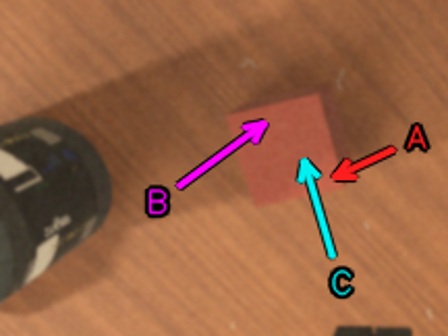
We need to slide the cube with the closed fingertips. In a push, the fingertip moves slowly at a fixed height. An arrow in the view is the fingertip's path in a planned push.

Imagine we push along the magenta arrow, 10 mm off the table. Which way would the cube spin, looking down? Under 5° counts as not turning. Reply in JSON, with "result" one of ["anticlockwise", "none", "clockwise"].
{"result": "clockwise"}
